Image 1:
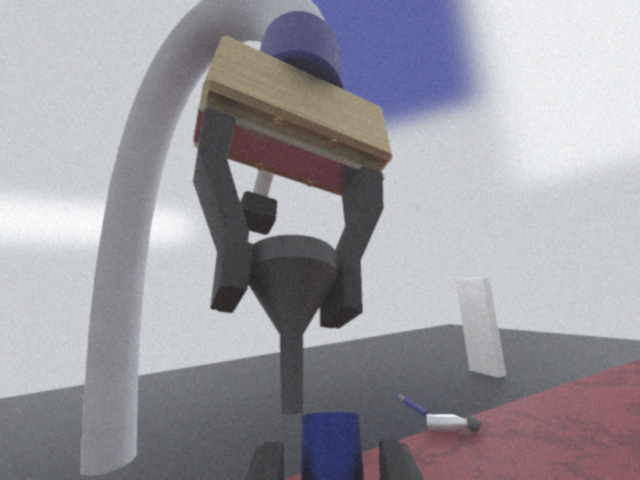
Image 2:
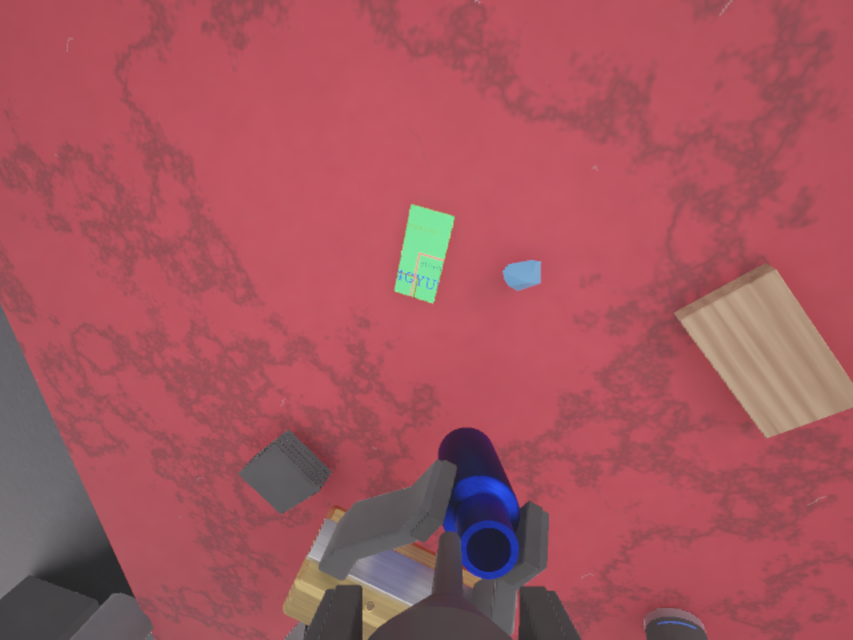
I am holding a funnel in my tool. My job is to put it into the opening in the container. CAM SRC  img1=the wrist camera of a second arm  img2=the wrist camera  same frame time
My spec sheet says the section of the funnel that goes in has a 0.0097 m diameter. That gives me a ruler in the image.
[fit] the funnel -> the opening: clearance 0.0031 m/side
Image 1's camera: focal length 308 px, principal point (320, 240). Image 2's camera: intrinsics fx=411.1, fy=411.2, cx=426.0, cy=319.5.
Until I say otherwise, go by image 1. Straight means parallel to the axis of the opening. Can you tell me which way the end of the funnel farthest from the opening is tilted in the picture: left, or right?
Left
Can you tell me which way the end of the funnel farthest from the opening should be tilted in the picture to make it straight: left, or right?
Right
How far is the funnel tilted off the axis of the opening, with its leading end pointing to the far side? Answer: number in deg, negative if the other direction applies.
5.4
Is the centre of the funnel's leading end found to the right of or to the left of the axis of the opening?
Left
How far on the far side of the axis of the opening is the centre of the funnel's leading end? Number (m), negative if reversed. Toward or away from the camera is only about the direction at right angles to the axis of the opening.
-0.003
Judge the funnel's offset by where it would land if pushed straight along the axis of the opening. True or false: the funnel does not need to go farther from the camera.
False
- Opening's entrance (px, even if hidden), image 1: (330, 415)
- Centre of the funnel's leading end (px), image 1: (291, 413)
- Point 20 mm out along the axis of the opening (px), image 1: (328, 358)
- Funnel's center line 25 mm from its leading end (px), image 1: (291, 341)
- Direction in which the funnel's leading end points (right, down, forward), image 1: [0.05, 0.86, -0.50]
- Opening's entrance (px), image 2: (488, 549)
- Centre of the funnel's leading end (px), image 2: (449, 541)
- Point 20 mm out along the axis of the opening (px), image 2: (498, 589)
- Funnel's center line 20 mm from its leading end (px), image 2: (447, 583)
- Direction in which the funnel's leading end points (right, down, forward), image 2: [0.08, -0.10, 0.99]
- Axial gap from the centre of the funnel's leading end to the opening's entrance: 0.000 m
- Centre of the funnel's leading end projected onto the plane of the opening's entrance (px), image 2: (449, 540)
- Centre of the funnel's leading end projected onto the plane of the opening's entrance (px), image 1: (291, 415)
